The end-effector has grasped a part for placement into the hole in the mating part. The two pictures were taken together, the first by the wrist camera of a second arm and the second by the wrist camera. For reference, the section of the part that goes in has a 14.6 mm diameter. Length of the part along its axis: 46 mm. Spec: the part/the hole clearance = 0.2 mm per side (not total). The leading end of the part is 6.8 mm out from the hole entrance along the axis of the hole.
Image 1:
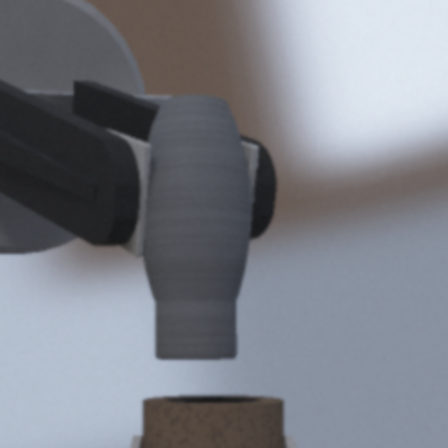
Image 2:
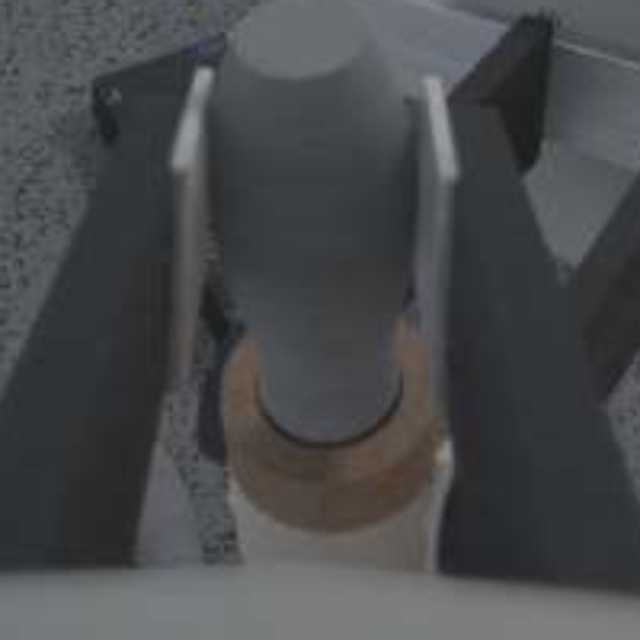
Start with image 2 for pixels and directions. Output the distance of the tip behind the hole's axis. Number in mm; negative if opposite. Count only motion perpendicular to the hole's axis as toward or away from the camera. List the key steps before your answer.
Image 2: tip at [329, 383], hole at [329, 384]
Image 1: tip at [195, 359], hole at [213, 399]
Let g be the gap along the axis, d the offset away from image 2's camera, and s the offset to the right in image 2
s ≈ 0.0 mm
In image 2 it looks 0.1 mm out along the axis: 0.63 g + 0.78 d = 0.1
In image 1 it looks 7.1 mm out along the axis: 1.0 g - 0.06 d - 0.04 s = 7.1
Solving: g = 6.8 mm, d = -5.3 mm
Answer: -5.3

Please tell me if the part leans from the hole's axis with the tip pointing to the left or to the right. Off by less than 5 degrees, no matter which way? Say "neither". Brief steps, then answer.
Tip at [329, 383]
30 mm back along its center line: [311, 167]
If it were straight, that would be at [311, 166]
The difference has a component of 0.5 px to the right
At about 10.67 px/mm, that's 0.5 / 10.67 = 0.0 mm
Its tail end leans asin(0.0 / 30) = 0° that way
Answer: neither
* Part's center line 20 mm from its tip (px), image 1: [195, 246]
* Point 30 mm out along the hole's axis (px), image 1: [212, 224]
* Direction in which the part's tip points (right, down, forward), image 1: [0.01, 1.00, -0.09]
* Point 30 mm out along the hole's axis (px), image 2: [312, 179]
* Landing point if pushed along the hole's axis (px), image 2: [333, 427]
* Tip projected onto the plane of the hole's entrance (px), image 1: [195, 397]

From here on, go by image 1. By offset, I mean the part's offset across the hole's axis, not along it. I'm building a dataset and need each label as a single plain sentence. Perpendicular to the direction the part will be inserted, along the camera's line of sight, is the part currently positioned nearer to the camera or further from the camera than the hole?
It is positioned further from the camera.
